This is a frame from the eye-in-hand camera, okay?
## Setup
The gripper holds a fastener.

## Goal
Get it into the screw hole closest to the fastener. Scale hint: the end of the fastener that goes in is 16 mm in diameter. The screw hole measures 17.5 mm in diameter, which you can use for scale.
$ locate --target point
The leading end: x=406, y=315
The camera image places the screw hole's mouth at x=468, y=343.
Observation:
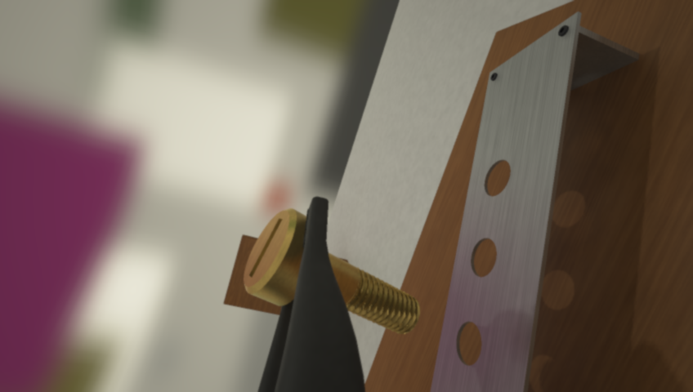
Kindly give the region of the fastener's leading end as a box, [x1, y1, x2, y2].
[393, 297, 419, 333]

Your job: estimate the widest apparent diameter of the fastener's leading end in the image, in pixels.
37

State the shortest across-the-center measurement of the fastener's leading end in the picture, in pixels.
25

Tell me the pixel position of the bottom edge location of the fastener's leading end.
x=401, y=333

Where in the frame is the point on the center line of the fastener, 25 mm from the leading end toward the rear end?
x=359, y=292

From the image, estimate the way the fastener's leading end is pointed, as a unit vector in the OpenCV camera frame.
[0.77, 0.48, 0.41]

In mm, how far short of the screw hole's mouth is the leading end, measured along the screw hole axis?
31.0 mm

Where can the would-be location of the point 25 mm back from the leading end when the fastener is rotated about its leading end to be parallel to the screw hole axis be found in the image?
x=348, y=302

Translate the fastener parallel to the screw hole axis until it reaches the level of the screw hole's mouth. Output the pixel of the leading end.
x=472, y=329

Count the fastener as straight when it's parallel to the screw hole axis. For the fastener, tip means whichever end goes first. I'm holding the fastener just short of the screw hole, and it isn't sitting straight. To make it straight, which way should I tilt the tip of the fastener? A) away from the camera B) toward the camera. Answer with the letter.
B

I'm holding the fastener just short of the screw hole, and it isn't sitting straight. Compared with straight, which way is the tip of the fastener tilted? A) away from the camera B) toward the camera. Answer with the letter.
A

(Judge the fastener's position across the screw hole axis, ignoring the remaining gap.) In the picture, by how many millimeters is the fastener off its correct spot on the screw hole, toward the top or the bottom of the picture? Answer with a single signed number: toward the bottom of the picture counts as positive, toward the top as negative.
-5.8 mm

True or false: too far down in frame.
False

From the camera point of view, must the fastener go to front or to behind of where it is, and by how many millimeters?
To behind, 2.0 mm

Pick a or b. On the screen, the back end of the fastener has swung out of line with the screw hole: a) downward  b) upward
b
